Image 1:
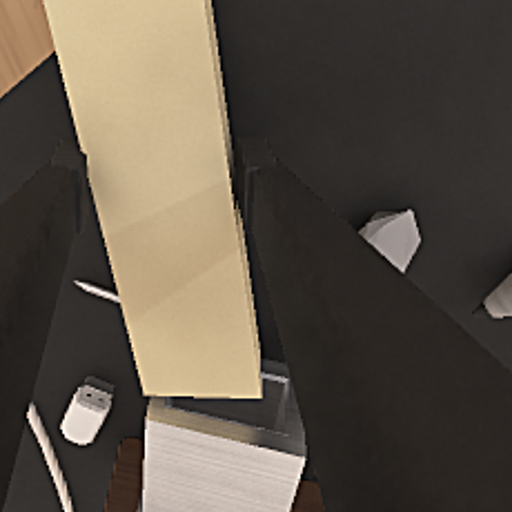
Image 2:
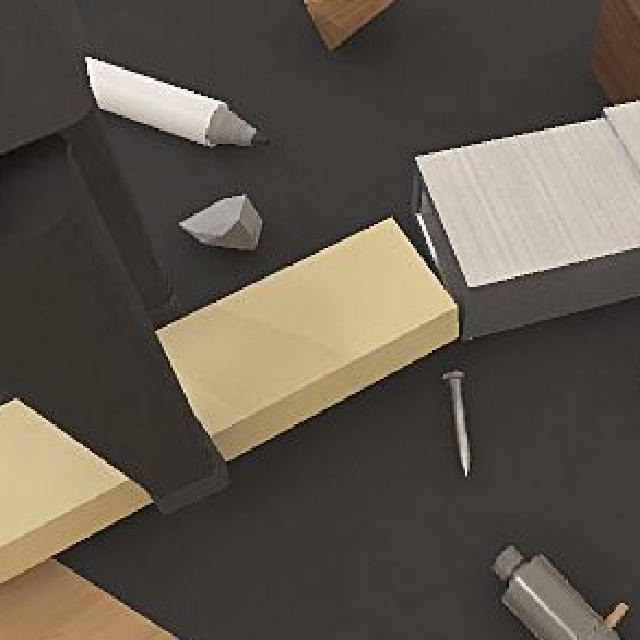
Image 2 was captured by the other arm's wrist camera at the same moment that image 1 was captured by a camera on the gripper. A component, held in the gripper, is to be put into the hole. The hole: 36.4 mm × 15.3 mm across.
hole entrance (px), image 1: [227, 392]
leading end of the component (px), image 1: [203, 373]
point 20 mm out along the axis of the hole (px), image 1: [233, 353]
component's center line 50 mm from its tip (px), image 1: [179, 248]
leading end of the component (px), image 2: [424, 275]
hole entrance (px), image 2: [437, 247]
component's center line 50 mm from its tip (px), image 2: [263, 357]
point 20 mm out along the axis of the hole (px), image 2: [371, 262]
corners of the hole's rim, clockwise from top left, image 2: [419, 183], [460, 282], [456, 313], [417, 215]
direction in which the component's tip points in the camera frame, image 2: [0.87, -0.38, 0.31]
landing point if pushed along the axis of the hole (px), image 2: [447, 270]
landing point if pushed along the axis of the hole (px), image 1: [201, 386]
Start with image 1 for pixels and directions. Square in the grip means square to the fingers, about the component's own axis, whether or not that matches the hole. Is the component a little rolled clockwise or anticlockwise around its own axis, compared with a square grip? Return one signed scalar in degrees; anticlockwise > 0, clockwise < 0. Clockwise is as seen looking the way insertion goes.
-8
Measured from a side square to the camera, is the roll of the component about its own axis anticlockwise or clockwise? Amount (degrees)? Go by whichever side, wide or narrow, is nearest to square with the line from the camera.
clockwise, 15°
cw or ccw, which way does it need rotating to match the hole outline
cw
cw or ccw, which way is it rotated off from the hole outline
ccw
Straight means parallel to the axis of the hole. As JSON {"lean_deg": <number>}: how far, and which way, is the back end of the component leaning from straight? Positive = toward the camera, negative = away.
{"lean_deg": -4}
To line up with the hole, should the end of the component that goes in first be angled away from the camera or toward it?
away
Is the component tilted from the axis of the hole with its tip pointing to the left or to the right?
right
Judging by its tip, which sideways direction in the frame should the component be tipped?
Left
